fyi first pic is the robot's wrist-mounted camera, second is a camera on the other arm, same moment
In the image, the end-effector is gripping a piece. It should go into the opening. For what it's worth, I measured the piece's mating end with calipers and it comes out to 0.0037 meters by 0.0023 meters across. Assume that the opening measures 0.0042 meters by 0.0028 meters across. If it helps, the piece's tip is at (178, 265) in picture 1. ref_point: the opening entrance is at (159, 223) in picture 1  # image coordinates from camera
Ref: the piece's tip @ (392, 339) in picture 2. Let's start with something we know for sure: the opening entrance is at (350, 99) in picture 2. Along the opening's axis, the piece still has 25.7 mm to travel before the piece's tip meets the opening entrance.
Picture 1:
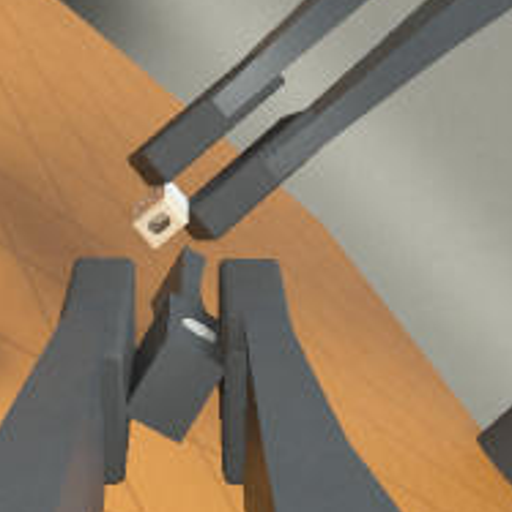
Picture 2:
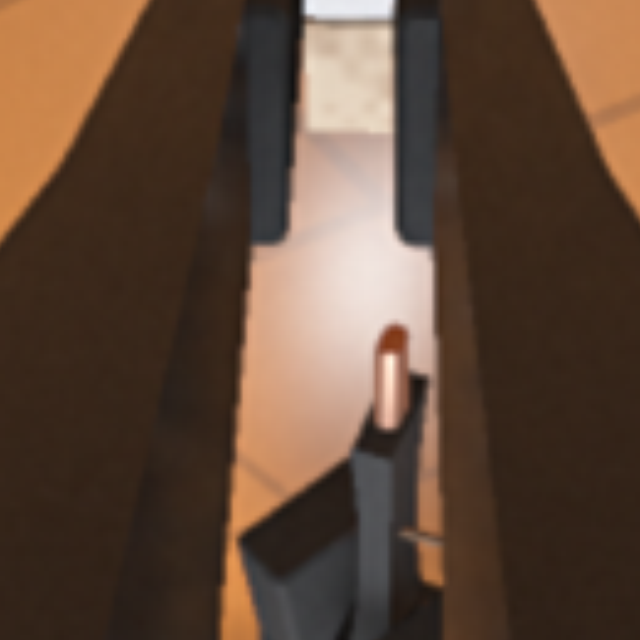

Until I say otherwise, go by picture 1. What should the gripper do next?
Twist the piece 20° clockwise, as seen from its back end. Move the piece 3.6 mm left and 1.5 mm toward the top of the picture. Then guide it straight in.

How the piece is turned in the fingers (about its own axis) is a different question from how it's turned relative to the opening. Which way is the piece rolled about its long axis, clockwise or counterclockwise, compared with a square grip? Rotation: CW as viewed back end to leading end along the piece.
Clockwise
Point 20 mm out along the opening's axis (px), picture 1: (156, 248)
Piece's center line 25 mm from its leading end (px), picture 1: (177, 307)
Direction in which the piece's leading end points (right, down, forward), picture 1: [-0.02, -0.21, 0.98]
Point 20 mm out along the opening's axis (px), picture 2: (350, 276)
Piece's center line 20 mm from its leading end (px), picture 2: (389, 481)
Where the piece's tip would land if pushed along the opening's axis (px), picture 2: (396, 117)
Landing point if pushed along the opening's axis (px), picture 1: (180, 232)
